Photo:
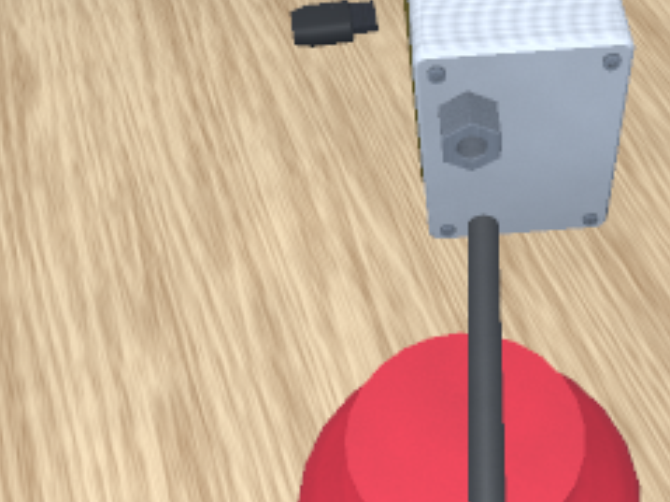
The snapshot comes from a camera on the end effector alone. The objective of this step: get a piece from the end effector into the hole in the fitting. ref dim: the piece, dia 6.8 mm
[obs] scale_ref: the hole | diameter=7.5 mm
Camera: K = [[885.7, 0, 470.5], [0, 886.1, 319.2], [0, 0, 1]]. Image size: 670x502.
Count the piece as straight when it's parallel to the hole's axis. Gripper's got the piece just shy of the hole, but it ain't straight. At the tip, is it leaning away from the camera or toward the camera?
Toward
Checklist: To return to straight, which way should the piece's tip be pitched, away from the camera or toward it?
The tip should be pitched 2° away from the camera.
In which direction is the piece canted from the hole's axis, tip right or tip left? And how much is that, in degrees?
4° right
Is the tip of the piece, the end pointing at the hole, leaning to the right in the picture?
Yes
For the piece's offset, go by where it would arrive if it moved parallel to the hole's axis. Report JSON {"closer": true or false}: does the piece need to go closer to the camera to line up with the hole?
{"closer": false}
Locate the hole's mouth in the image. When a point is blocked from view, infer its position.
(471, 148)
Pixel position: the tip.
(483, 224)
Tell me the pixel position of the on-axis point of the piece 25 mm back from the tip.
(484, 321)
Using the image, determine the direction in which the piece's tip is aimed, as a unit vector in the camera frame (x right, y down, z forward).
[-0.01, -0.85, 0.53]
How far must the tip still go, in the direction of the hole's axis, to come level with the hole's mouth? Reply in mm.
30.9 mm
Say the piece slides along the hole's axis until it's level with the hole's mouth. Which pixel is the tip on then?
(471, 125)
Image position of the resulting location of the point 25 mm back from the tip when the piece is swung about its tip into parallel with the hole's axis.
(493, 318)
